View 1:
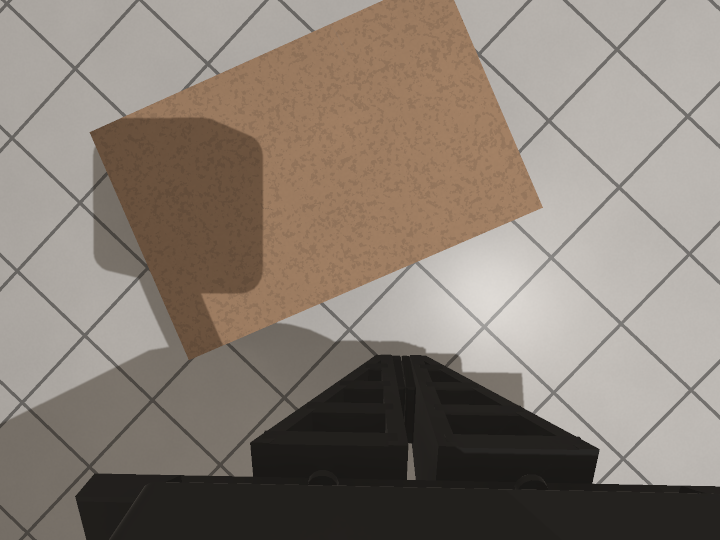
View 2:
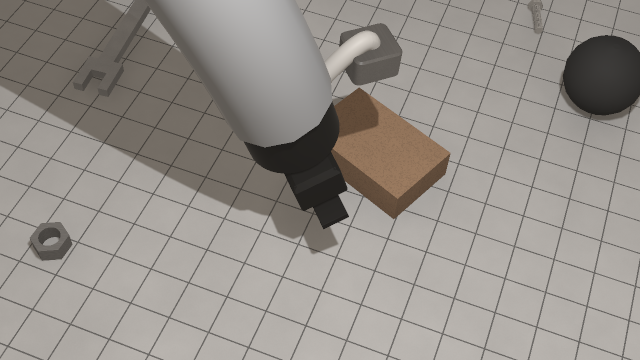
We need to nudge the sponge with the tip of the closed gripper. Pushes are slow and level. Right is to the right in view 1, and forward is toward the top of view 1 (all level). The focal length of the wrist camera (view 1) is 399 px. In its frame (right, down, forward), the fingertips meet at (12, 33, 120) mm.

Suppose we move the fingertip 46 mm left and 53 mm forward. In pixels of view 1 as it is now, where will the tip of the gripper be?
(247, 203)

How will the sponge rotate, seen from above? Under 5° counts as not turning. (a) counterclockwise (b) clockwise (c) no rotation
b

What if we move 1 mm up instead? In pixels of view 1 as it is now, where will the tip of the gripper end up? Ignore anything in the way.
(400, 381)
